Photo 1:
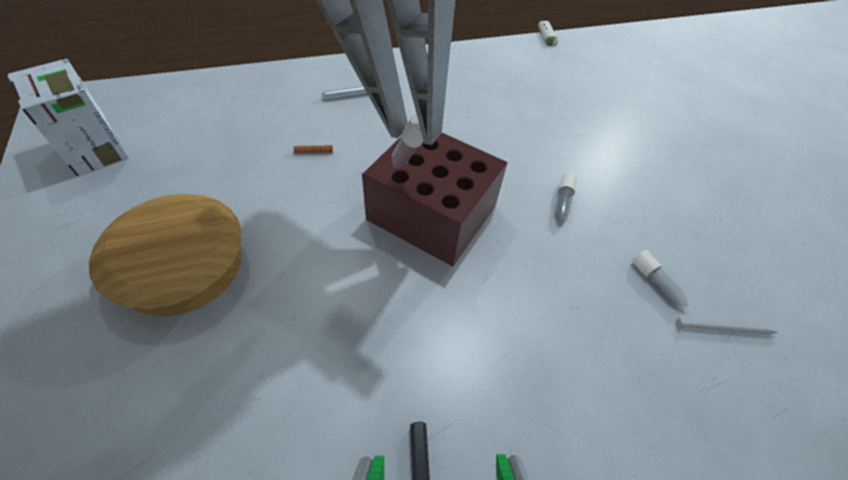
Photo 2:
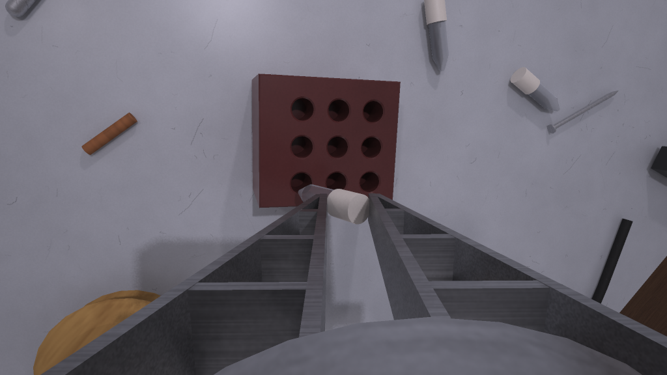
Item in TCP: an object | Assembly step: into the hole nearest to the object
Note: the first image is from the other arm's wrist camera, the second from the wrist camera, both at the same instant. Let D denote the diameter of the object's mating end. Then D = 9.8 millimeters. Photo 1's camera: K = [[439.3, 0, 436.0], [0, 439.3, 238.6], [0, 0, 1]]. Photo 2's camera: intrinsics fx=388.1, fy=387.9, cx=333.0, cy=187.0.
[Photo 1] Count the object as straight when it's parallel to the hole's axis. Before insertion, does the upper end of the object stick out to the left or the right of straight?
right
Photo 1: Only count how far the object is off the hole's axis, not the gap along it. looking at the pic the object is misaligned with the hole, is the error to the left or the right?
to the left
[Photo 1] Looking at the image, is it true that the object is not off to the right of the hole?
Yes
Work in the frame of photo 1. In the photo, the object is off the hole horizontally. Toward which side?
The left side
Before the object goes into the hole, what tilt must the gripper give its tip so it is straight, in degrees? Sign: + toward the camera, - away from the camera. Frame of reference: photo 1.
+11°
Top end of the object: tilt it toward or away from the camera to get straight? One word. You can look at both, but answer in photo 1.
away
